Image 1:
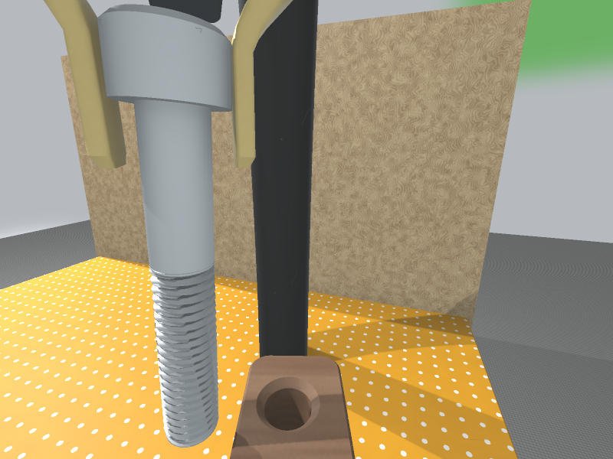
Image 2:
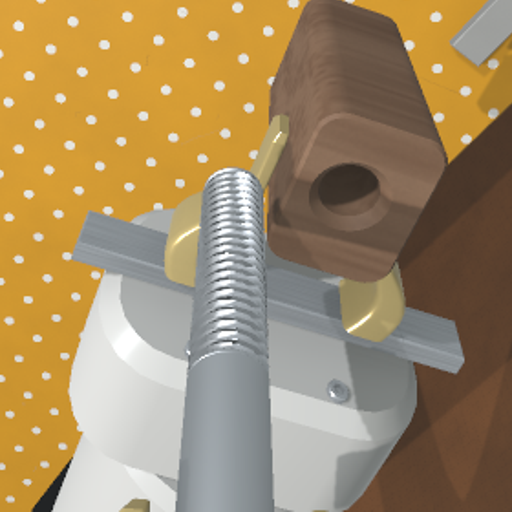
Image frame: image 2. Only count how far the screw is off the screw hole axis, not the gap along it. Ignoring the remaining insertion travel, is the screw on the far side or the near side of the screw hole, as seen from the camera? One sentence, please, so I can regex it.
It is on the near side.
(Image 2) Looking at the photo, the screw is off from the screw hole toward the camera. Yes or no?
Yes
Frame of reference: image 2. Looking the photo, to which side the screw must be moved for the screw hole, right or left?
Right
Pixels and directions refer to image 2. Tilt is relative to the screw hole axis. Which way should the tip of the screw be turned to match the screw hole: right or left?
Right
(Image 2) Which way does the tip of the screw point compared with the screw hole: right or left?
Left
